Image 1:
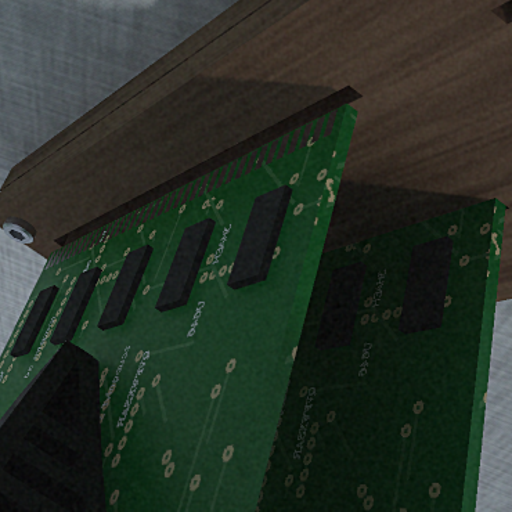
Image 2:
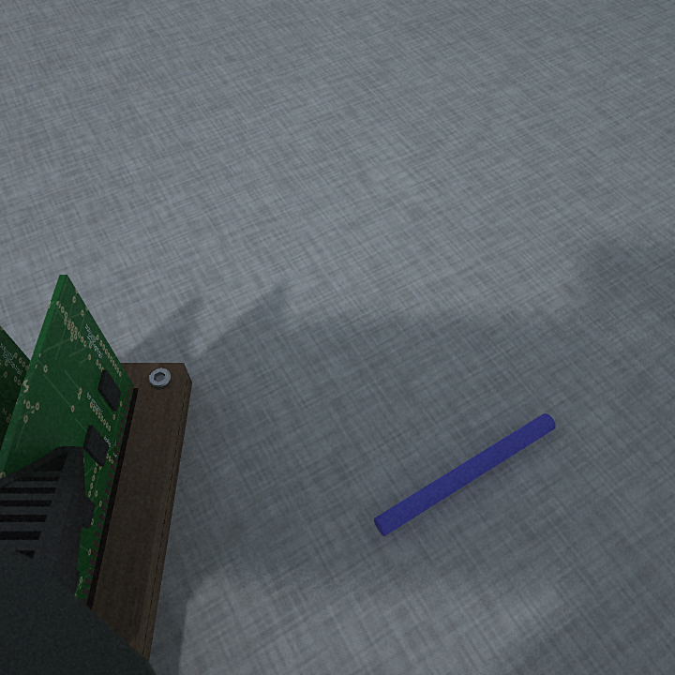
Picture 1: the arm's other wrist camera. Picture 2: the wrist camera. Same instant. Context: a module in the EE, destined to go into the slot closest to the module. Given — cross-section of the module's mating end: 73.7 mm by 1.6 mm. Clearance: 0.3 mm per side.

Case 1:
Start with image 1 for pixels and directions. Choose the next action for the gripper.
It's lined up and straight, so slide it straight in.
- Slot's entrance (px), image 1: (172, 185)
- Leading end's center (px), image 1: (169, 197)
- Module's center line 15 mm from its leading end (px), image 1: (131, 290)
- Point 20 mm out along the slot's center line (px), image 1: (122, 310)
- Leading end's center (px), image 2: (100, 525)
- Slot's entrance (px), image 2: (104, 526)
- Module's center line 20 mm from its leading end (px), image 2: (68, 498)
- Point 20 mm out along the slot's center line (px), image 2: (72, 500)
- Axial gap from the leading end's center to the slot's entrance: 2 mm
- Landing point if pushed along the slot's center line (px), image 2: (103, 527)
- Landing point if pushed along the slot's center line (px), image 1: (174, 185)
